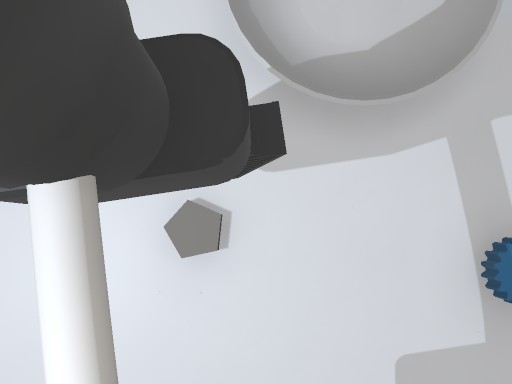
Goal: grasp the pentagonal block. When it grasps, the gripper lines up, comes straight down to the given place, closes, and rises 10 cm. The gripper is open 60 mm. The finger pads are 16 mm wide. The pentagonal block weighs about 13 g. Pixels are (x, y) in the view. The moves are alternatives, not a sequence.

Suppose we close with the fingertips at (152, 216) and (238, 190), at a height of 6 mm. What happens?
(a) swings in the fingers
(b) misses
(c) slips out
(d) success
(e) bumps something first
c

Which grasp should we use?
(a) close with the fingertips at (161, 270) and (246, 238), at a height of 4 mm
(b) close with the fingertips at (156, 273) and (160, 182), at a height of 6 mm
(a)

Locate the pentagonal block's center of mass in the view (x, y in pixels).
(195, 229)

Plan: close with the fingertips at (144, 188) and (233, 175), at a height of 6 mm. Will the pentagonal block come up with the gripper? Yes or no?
No

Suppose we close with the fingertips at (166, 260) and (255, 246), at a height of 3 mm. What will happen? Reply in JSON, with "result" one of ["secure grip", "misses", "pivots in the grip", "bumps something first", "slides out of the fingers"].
{"result": "secure grip"}

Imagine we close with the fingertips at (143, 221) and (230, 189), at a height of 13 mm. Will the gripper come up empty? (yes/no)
yes

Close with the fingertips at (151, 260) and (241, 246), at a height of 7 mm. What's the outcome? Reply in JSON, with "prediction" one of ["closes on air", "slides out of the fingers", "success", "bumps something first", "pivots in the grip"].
{"prediction": "success"}

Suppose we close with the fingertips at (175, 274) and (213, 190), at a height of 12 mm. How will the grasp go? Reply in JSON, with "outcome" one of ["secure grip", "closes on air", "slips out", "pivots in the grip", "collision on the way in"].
{"outcome": "secure grip"}

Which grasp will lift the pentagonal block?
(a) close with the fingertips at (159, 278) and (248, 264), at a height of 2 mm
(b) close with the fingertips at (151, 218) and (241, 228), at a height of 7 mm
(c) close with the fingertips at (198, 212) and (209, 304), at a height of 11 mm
(b)

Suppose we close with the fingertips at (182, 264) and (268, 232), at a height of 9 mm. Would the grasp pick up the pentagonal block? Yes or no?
No

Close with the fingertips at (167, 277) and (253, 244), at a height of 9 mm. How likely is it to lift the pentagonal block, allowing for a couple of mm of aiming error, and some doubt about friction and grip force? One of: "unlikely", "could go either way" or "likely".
could go either way
